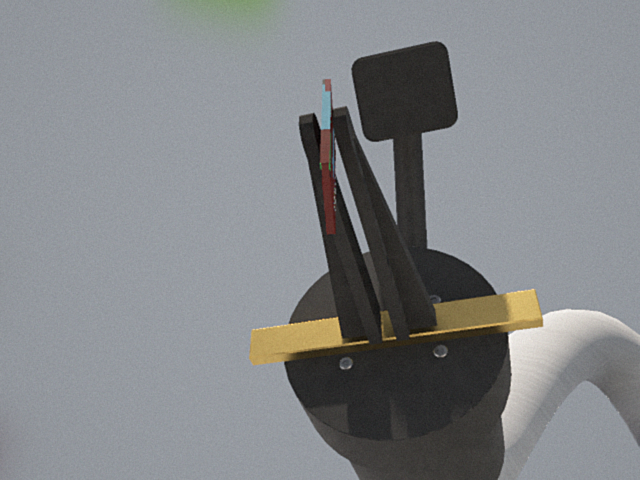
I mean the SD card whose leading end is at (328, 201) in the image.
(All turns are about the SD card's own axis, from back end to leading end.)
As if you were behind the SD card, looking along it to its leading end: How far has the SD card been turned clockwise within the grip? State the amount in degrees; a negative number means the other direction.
-10
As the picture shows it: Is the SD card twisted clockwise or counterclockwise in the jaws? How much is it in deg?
10° clockwise
